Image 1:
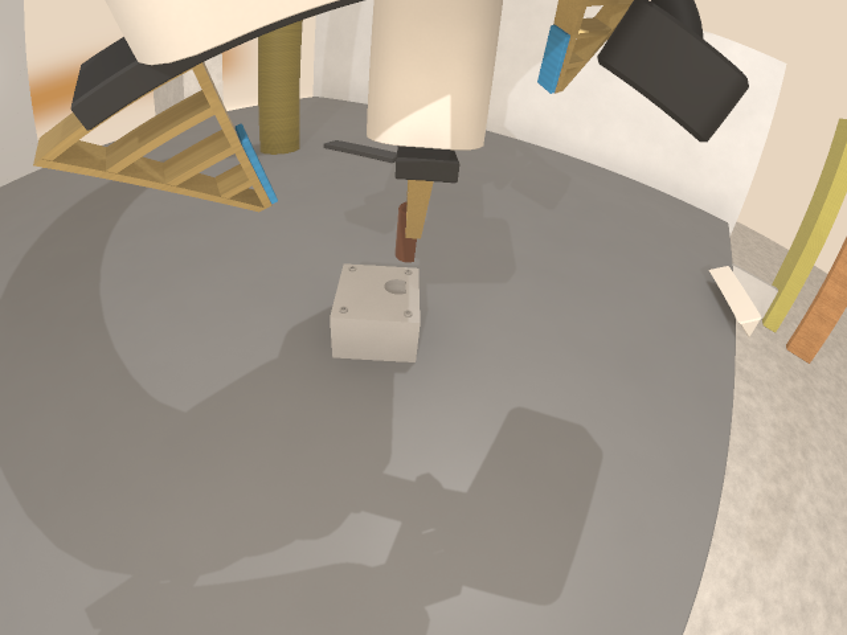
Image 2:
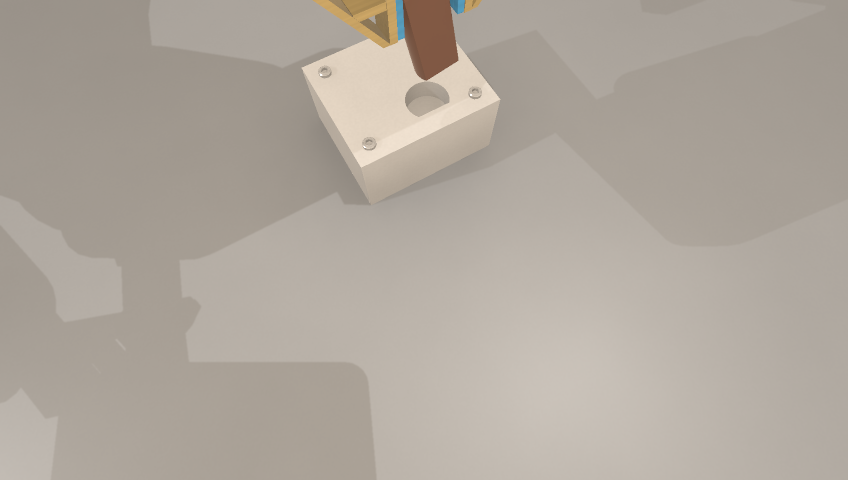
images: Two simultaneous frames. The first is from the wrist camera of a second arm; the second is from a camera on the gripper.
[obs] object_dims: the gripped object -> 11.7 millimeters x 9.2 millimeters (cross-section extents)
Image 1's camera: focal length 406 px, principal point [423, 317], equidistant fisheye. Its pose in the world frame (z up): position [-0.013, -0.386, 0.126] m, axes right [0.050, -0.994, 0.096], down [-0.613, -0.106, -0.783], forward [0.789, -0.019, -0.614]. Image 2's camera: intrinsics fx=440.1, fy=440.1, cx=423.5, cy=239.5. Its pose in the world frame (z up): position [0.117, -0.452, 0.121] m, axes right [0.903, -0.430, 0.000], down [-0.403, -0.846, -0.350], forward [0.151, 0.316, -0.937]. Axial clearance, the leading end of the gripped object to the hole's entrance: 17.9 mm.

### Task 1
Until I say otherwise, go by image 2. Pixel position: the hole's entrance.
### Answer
[427, 99]
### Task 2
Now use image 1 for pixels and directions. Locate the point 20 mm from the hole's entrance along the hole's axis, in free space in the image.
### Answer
[400, 251]
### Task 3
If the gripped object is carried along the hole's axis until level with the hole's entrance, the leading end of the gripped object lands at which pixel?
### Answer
[404, 286]
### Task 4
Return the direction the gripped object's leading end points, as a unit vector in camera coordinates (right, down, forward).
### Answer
[-0.11, 0.64, 0.76]
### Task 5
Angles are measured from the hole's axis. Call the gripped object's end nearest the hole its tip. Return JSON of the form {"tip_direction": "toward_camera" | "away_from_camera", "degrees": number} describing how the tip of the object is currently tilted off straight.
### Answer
{"tip_direction": "away_from_camera", "degrees": 12}
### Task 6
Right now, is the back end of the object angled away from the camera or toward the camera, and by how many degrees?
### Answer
Toward the camera, 12 degrees
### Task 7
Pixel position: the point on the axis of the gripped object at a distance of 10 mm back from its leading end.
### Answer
[408, 239]
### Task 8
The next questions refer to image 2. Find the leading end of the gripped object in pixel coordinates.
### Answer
[436, 63]
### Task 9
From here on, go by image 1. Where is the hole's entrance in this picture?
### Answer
[397, 286]
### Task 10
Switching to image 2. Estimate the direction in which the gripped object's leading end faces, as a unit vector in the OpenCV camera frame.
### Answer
[0.17, 0.24, 0.95]
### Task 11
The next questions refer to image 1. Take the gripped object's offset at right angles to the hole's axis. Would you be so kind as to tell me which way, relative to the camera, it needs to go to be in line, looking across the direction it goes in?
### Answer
Toward the camera
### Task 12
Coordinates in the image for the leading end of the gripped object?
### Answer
[407, 255]
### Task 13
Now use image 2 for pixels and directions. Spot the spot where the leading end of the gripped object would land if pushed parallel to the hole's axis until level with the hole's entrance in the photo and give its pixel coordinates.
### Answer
[434, 107]
